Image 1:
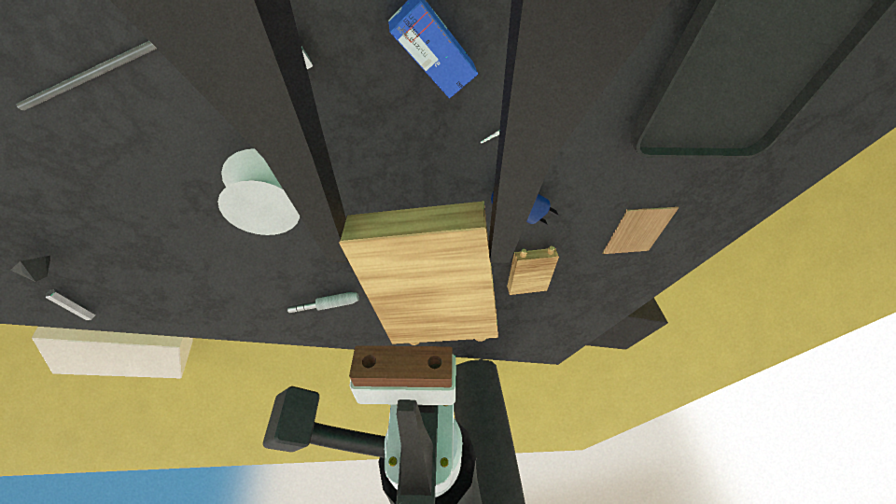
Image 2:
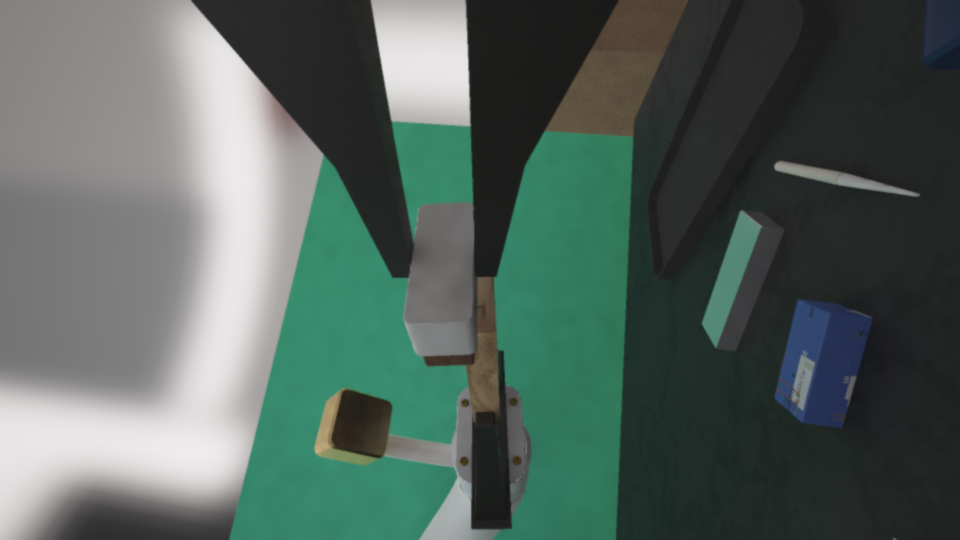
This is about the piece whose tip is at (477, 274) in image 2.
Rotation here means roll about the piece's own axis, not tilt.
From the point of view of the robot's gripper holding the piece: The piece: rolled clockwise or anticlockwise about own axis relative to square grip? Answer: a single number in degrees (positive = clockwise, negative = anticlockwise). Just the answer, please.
0

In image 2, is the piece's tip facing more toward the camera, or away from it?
Toward
